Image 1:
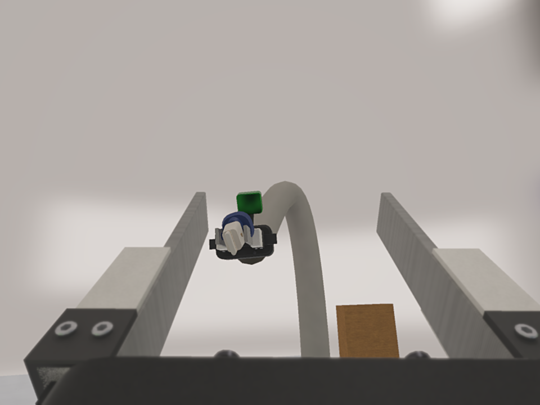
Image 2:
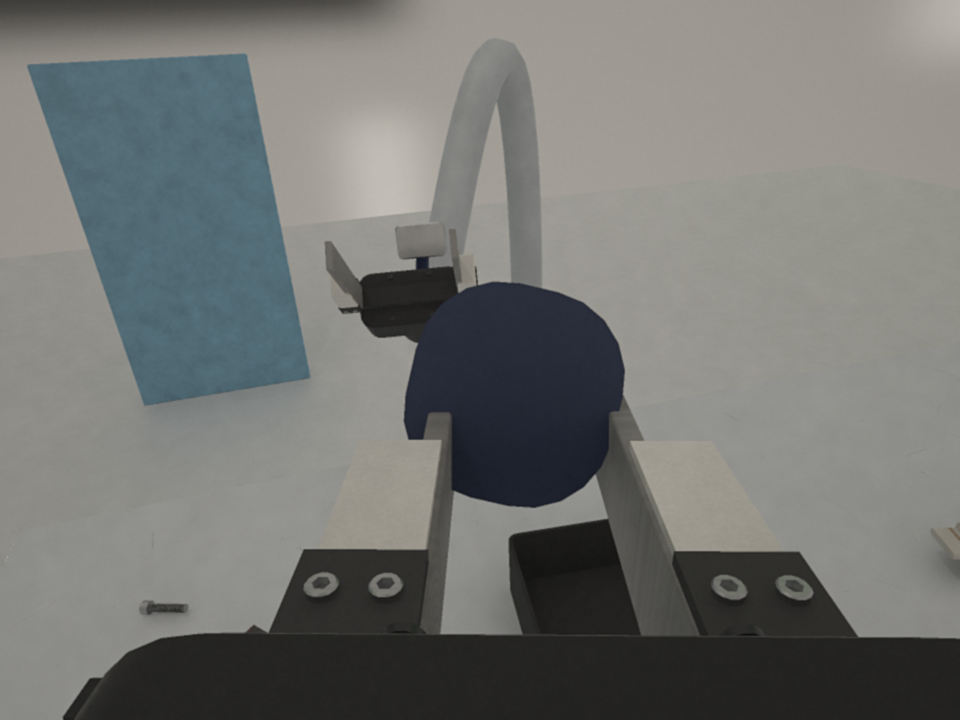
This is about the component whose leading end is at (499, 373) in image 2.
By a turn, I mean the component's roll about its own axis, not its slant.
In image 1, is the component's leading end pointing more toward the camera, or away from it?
Toward
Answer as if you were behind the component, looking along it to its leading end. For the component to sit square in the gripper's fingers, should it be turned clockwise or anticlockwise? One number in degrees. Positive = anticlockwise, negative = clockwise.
12.9
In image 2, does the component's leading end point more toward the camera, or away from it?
Away
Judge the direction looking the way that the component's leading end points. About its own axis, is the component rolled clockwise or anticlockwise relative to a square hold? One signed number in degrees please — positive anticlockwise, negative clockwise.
-12.9
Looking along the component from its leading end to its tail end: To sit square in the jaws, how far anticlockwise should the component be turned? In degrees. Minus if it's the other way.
-12.9
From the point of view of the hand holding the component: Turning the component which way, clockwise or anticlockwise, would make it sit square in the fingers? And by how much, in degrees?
12.9° anticlockwise
